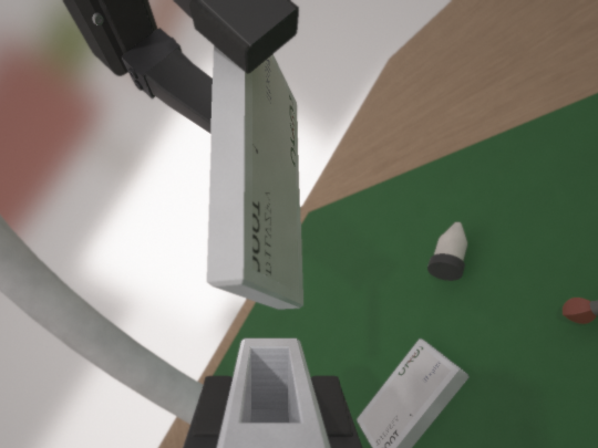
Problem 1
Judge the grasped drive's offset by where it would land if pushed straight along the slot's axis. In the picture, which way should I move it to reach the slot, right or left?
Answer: right
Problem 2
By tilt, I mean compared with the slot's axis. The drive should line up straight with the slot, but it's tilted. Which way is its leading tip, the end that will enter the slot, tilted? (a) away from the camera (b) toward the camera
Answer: b
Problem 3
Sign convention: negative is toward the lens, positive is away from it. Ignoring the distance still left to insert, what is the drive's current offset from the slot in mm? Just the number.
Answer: 1.6
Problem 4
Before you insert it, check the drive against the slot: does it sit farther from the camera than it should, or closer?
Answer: Farther
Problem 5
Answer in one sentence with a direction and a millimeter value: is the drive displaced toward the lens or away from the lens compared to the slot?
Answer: It is displaced 1.6 mm away from the lens.
